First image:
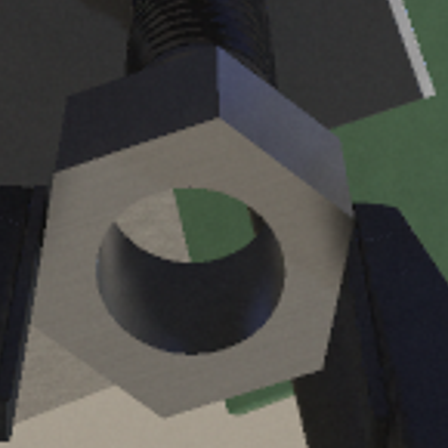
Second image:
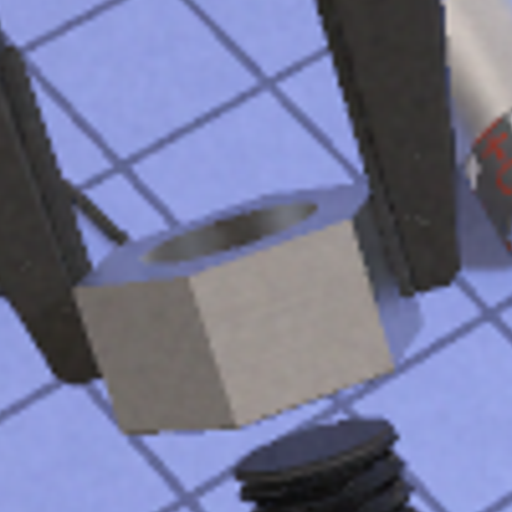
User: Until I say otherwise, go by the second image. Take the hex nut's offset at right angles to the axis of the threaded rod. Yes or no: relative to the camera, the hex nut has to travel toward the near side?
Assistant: No
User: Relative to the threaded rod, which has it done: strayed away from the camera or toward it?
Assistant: toward
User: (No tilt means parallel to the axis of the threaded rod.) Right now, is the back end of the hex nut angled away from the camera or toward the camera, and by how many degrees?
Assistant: Toward the camera, 2 degrees
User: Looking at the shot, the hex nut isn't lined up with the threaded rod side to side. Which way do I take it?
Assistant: Right
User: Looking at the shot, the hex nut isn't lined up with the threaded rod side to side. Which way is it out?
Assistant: Left
